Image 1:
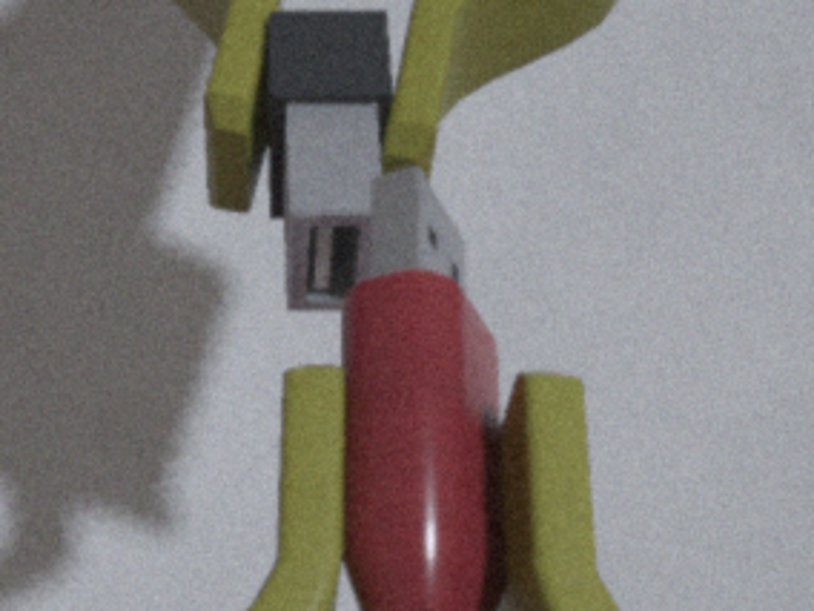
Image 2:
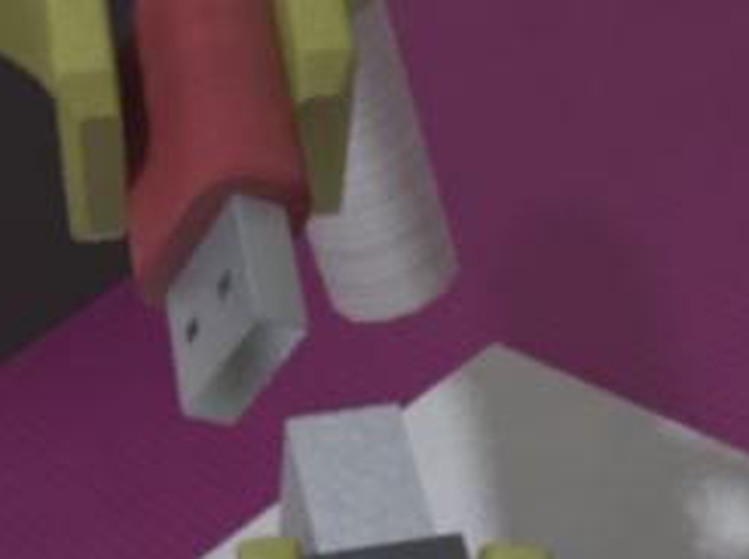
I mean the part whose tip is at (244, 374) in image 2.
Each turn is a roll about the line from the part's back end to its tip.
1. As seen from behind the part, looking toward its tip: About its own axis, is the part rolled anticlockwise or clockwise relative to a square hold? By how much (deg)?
Anticlockwise, 27°
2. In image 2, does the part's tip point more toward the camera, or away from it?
Toward
